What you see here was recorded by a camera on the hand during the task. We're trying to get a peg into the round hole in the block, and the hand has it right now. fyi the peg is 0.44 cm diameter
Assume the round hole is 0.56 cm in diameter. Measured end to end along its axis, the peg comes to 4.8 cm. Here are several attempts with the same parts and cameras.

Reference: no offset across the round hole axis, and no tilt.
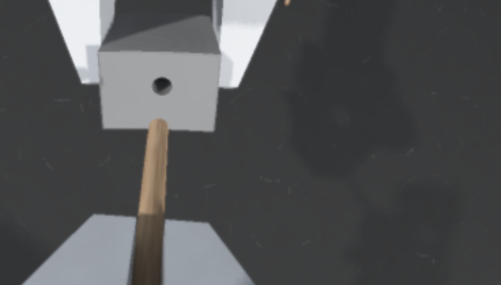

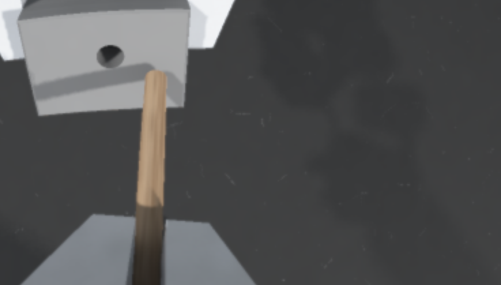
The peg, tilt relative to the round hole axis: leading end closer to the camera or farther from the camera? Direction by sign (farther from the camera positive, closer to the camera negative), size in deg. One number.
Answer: -10

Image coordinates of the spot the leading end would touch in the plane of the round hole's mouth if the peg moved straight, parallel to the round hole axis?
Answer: (155, 71)
